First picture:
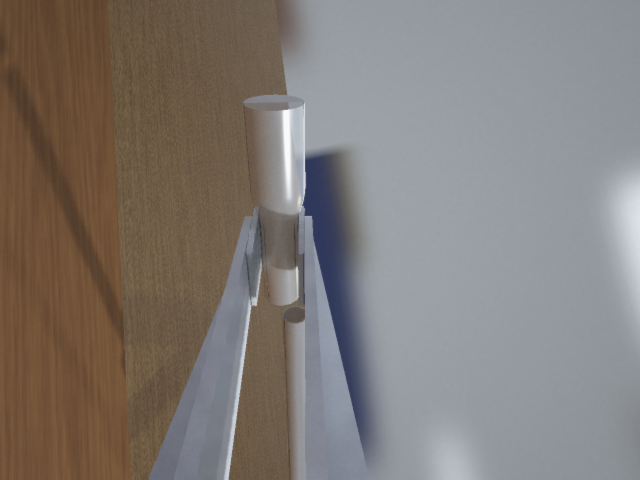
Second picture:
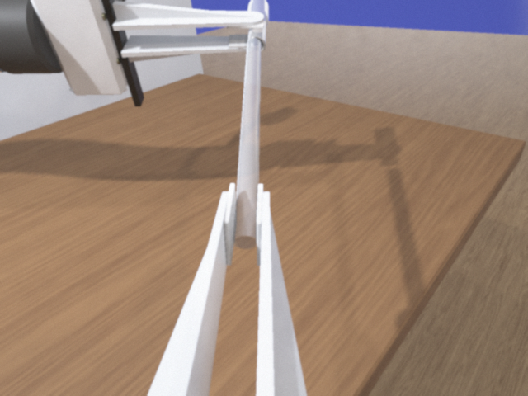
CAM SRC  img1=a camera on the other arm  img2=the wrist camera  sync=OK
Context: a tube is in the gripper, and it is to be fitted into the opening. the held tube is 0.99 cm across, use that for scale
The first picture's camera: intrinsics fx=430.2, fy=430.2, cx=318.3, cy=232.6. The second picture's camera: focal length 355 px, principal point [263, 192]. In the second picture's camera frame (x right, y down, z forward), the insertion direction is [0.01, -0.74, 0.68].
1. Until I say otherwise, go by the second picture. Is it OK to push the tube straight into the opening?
Not yet. Move the tube 1.9 mm right and 4.6 mm to the far side. Then push it straight in.

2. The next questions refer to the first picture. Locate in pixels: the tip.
[295, 314]

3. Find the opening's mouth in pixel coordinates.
[282, 294]

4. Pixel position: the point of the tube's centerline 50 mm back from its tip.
[296, 398]

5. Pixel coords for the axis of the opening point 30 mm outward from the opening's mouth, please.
[284, 350]

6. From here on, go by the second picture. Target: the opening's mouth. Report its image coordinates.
[256, 45]

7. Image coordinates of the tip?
[254, 44]

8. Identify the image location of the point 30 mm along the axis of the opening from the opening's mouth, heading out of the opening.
[255, 65]

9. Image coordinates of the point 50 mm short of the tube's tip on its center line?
[252, 82]

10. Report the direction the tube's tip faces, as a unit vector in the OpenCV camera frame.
[0.00, -0.74, 0.67]

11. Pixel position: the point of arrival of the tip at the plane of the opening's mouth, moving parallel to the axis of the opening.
[254, 39]

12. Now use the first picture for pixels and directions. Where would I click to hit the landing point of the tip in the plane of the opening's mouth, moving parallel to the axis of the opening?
[294, 296]

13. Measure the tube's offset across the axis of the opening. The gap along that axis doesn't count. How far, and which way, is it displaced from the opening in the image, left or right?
4.6 mm right

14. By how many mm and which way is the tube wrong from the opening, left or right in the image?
4.6 mm right
